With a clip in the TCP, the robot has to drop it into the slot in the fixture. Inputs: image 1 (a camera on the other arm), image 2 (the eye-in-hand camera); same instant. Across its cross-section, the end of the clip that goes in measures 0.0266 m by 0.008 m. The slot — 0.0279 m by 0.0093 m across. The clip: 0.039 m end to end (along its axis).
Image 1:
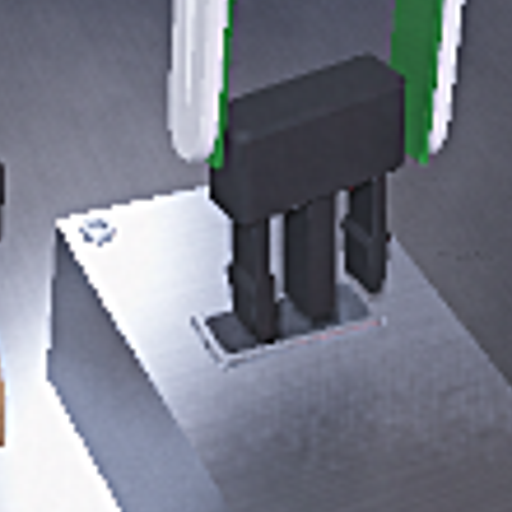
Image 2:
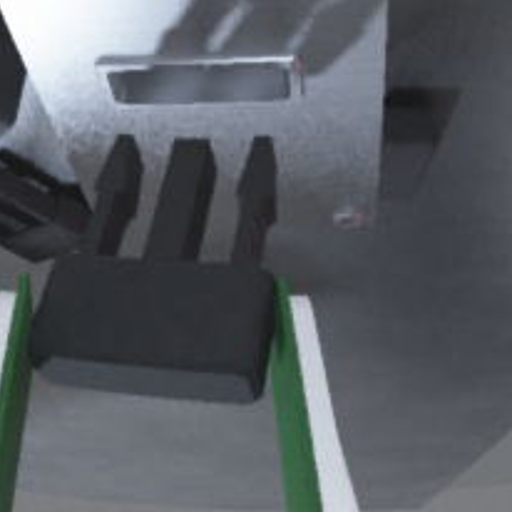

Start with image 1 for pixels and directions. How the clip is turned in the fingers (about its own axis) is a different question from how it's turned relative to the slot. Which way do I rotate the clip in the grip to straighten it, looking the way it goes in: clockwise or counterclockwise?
clockwise
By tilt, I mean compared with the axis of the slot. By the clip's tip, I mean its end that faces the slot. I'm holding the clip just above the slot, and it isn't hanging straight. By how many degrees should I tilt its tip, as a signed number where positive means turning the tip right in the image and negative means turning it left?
-10°
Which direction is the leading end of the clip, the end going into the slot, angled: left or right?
right
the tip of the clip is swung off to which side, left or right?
right
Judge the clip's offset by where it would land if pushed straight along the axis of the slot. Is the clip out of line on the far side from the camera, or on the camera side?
On the camera side, 4.8 mm.
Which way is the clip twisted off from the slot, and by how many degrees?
Counterclockwise, 5°
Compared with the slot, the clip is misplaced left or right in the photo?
Right
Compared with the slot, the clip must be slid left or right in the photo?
Left
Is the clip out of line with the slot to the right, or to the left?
right
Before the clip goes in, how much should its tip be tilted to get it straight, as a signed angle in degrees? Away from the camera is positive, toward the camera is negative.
+4°
